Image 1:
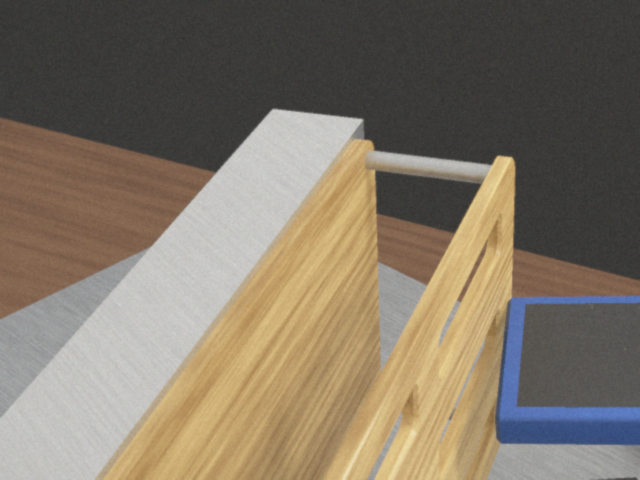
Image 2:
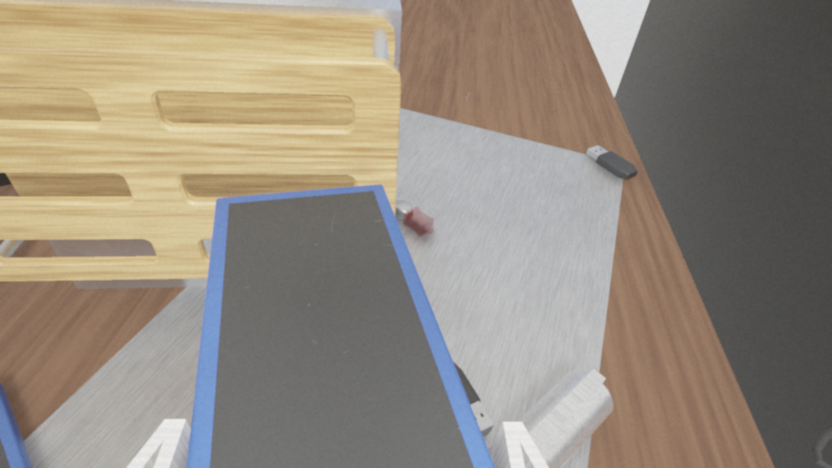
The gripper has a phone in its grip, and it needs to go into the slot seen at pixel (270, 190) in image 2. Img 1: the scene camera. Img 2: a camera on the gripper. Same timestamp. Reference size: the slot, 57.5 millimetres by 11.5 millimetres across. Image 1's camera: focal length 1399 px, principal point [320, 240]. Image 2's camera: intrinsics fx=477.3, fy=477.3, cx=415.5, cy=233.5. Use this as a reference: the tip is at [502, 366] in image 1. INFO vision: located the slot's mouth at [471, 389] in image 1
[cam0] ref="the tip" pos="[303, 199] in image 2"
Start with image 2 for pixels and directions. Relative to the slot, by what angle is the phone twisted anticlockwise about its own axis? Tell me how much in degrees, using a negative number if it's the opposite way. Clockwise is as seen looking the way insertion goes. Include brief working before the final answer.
Across its tip, its midline runs from [221, 206] to [379, 192]
Matched to the slot, that would run from [221, 207] to [379, 192]
So it's rolled about 1° clockwise
So: -1
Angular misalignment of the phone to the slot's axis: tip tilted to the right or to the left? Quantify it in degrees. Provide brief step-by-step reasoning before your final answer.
Tip at [303, 199]
50 mm back along its center line: [318, 303]
If it were straight, that would be at [285, 316]
The difference has a component of 29.4 px to the right
At about 3.92 px/mm, that's 29.4 / 3.92 = 7.5 mm
Its tail end leans asin(7.5 / 50) = 9° that way, so its tip points to the left
So: 9 degrees left
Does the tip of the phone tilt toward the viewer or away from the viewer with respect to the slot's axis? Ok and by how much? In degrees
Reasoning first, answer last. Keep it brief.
Tip at [303, 199]
50 mm back along its center line: [318, 303]
If it were straight, that would be at [285, 316]
The difference has a component of 14.9 px toward the viewer
At about 2.5 px/mm, that's 14.9 / 2.5 = 6.0 mm
Its tail end leans asin(6.0 / 50) = 7° that way, so its tip points away from the viewer
So: 7 degrees away
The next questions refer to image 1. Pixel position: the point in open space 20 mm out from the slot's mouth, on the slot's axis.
[551, 402]
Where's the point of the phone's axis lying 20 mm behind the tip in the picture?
[582, 366]
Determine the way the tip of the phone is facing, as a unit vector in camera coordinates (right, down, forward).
[-0.98, 0.02, 0.21]
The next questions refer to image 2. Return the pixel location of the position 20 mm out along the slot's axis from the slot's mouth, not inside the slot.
[260, 228]
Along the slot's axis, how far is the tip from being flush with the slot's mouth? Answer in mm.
4.9 mm
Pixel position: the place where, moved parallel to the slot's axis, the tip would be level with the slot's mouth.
[304, 190]
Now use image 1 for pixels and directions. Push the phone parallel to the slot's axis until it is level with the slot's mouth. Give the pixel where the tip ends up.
[483, 363]
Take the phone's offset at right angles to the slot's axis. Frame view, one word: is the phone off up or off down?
up
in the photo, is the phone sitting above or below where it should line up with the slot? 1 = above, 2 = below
1
